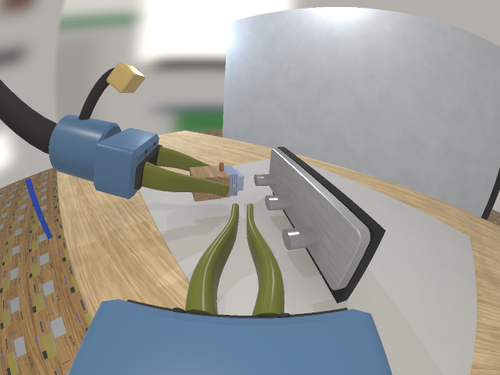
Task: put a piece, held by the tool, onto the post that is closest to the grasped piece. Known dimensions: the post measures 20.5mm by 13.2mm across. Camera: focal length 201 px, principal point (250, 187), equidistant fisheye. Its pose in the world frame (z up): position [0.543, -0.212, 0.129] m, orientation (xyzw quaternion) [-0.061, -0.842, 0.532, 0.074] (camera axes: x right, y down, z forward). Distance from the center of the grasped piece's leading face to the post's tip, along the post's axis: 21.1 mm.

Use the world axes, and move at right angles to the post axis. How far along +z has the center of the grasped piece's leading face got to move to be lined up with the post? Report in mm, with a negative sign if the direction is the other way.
-4.2

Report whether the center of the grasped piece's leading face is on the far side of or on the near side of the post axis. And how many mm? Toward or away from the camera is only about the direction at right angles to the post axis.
Unclear from this view: probably between 10.0 mm to the near side and 14.0 mm to the far side. I'd look again from closer, or from another side.

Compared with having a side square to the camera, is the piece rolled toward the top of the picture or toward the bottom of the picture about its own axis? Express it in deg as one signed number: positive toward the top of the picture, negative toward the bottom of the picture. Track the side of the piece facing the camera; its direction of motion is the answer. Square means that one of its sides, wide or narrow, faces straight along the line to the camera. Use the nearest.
-24

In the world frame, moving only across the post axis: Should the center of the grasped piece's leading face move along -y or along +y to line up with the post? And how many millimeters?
Hard to tell from this view: probably between 14.0 mm -y and 2.0 mm -y. I'd look again from closer, or from another side.

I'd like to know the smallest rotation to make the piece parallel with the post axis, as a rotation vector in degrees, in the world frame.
[0, 1, -12]

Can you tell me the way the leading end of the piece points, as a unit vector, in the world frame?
[-0.98, -0.21, -0.01]

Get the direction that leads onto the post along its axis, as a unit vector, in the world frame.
[-1.00, 0.00, 0.00]

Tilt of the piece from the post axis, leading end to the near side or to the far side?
far side

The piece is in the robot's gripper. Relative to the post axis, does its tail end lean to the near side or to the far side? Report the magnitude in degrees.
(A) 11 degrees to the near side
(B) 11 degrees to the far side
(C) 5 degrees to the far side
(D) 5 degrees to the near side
A

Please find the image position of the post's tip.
(255, 180)

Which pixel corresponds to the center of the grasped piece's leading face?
(239, 179)

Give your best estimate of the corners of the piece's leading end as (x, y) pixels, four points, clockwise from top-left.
(236, 168), (244, 175), (243, 190), (236, 182)

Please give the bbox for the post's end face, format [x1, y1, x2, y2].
[254, 174, 257, 185]

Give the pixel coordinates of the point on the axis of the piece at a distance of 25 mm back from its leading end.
(219, 181)

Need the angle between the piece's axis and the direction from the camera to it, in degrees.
71 degrees

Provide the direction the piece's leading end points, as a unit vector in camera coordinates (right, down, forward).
[0.92, -0.10, 0.37]

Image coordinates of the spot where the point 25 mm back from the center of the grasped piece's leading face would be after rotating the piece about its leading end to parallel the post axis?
(219, 179)

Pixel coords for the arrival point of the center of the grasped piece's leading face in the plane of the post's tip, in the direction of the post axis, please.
(256, 178)
